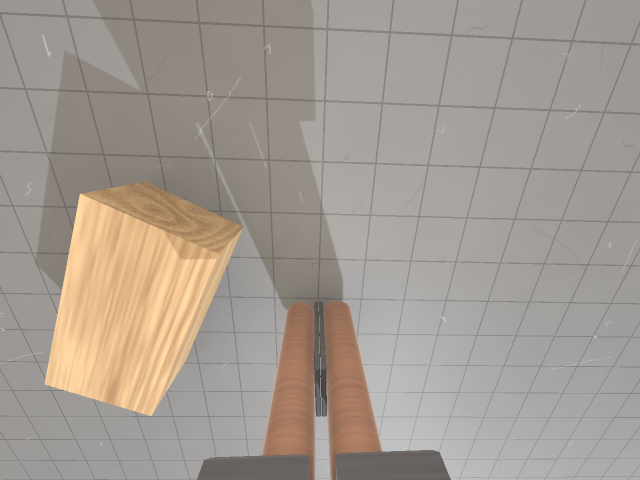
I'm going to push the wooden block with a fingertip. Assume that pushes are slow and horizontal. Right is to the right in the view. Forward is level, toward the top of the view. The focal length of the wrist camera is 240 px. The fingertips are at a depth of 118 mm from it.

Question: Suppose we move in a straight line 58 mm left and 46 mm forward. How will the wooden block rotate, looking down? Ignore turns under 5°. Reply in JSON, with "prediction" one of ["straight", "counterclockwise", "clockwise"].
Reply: {"prediction": "counterclockwise"}

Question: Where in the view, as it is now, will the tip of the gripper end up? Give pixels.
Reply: [181, 234]

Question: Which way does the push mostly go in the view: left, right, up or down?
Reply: left
